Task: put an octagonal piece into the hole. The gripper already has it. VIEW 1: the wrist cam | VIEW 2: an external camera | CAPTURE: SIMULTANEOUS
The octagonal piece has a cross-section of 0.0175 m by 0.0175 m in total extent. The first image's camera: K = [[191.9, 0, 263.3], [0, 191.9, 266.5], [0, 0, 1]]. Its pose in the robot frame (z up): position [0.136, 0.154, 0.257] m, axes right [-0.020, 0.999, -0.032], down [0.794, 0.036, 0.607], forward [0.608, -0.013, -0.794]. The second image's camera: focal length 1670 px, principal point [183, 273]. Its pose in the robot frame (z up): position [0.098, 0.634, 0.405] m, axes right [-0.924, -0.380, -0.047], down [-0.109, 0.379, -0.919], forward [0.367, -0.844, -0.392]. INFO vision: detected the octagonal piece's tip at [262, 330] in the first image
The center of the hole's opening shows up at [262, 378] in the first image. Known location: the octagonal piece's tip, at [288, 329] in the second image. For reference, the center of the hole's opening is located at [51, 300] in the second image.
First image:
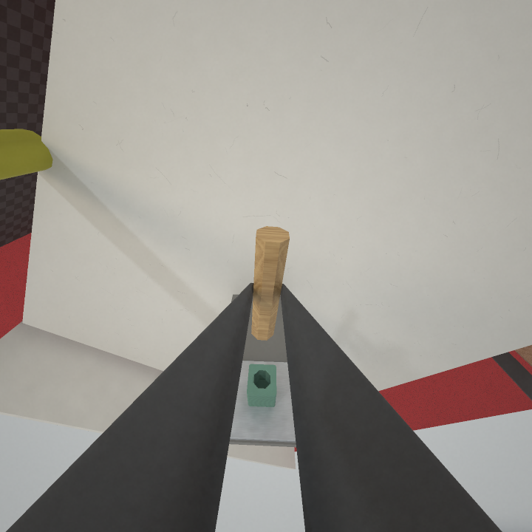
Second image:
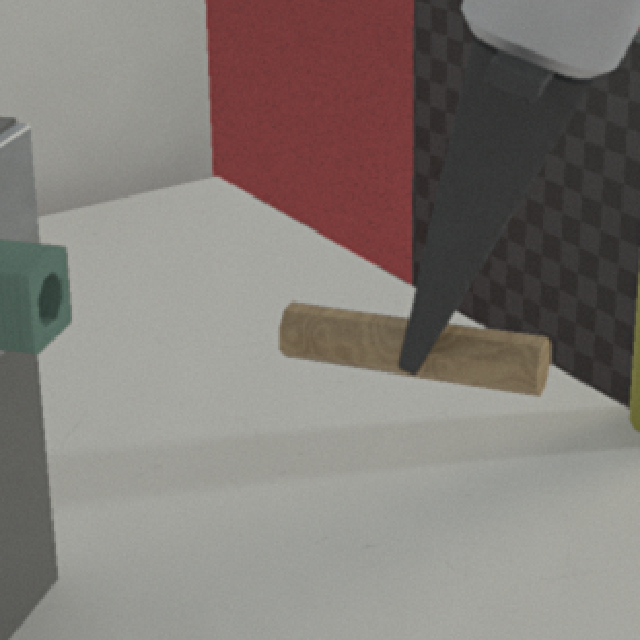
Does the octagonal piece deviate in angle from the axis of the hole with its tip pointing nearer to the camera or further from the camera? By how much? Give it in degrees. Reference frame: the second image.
Further, 3°
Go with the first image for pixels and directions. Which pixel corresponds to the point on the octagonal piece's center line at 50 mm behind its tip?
[267, 284]
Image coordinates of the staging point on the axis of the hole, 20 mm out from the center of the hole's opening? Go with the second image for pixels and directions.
[102, 306]
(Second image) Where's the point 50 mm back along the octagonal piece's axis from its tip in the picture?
[431, 350]
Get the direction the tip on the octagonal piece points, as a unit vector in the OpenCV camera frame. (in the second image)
[-0.91, -0.13, 0.41]
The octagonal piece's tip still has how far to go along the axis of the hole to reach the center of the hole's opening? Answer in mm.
89.0 mm
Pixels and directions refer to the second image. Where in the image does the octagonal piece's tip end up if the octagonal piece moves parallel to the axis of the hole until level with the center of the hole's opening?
[51, 299]
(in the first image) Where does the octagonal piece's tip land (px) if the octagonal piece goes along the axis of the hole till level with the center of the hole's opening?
[262, 378]
